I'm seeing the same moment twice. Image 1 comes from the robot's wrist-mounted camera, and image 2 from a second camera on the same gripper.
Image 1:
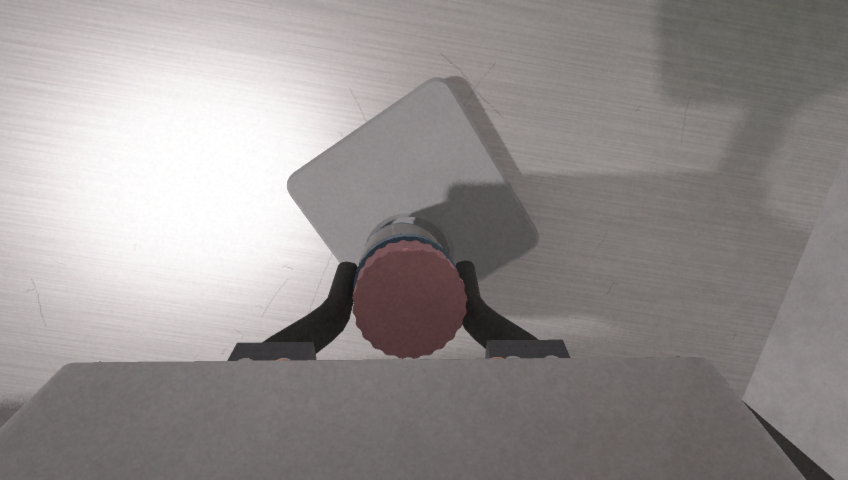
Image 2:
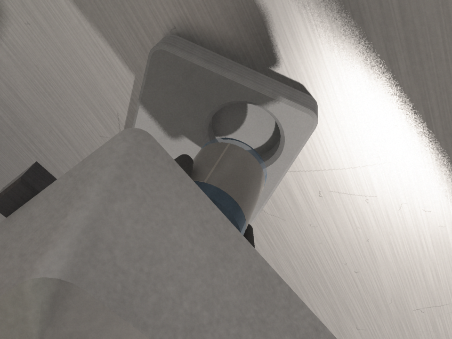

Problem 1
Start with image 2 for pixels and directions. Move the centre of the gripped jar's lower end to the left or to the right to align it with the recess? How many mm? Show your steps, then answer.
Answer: Leading end at [233, 166], recess at [242, 138]
Gap along the axis ≈ 15.7 mm
Pushed straight in, it lands at [239, 145]
Its miss has a component of 1.1 px to the left
Scale that way ≈ 2.3 px/mm
Offset = 1.1 / 2.3 = 0.5 mm
So: right, 0.5 mm

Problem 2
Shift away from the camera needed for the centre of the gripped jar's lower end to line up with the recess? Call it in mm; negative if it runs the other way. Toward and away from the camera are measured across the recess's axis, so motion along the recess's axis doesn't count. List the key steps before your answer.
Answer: Image 2: leading end at [233, 166], recess at [242, 138]
Image 1: leading end at [402, 262], recess at [409, 257]
Let g be the gap along the axis, d the offset away from image 2's camera, and s the offset to the right in image 2
s ≈ -0.5 mm
In image 2 it looks 11.7 mm out along the axis: 0.56 g + 0.83 d = 11.7
In image 1 it looks 2.1 mm out along the axis: 0.31 g - 0.64 d + 0.7 s = 2.1
Solving: g = 15.5 mm, d = 3.7 mm
So: -3.7

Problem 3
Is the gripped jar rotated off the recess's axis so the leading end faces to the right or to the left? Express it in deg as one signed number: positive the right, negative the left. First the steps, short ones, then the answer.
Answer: Leading end at [233, 166]
20 mm back along its center line: [215, 197]
If it were straight, that would be at [223, 199]
The difference has a component of 8.0 px to the left
At about 2.77 px/mm, that's 8.0 / 2.77 = 2.9 mm
Its back end leans asin(2.9 / 20) = 8° that way, so its leading end points to the right
So: +8
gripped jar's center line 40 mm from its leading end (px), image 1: [408, 294]
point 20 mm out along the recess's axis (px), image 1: [407, 275]
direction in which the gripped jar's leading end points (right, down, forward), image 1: [-0.10, -0.15, 0.98]
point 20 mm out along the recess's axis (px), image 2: [234, 166]
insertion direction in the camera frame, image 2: [0.19, -0.60, 0.77]
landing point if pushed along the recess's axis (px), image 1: [404, 250]

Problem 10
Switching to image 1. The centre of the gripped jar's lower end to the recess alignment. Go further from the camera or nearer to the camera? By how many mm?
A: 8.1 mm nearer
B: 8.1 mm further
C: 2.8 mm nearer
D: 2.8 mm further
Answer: D

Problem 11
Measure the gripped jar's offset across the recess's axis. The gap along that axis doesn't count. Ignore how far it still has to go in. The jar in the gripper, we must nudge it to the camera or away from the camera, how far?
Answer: Away from the camera, 2.8 mm.
